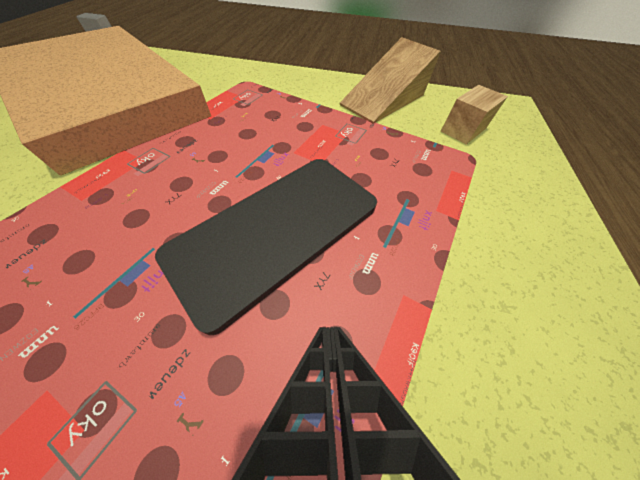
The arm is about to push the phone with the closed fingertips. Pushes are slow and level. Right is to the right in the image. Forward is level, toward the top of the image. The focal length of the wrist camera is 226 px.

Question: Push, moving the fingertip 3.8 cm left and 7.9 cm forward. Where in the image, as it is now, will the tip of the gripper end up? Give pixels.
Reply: (279, 225)

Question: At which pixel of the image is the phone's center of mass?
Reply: (277, 227)

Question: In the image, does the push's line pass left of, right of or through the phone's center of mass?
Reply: Through it

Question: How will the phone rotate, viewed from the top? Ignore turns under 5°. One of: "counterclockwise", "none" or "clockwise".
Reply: none
